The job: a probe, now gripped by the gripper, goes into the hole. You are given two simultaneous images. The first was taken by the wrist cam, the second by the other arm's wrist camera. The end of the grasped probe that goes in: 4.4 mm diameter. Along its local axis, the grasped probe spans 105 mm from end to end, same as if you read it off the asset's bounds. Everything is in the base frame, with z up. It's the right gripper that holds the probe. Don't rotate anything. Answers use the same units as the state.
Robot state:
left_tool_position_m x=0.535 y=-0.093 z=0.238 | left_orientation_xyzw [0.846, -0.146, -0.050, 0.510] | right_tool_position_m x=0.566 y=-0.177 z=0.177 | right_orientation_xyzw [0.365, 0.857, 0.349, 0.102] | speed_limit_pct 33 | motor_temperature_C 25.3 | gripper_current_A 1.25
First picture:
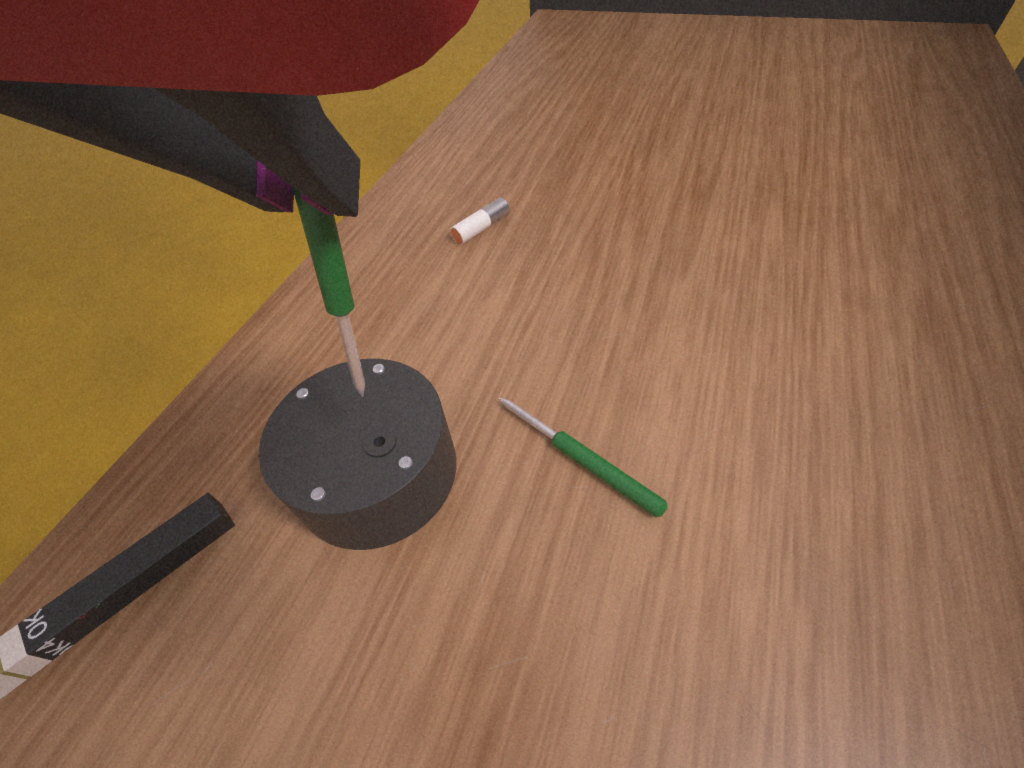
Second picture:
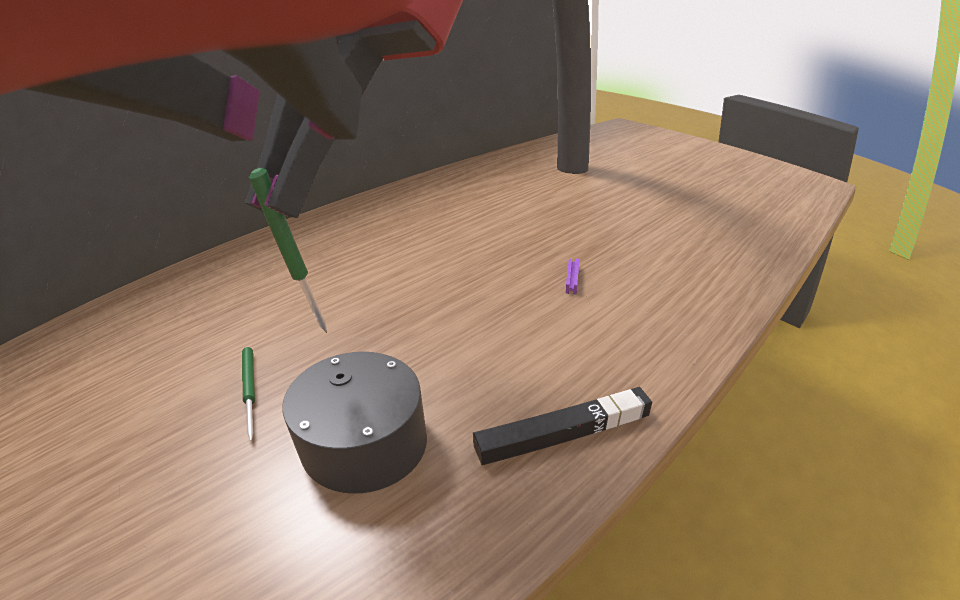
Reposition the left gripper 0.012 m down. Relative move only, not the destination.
x=0.000 y=0.000 z=-0.012
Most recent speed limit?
33%
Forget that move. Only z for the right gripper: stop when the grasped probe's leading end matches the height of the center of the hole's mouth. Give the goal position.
x=0.566 y=-0.177 z=0.144
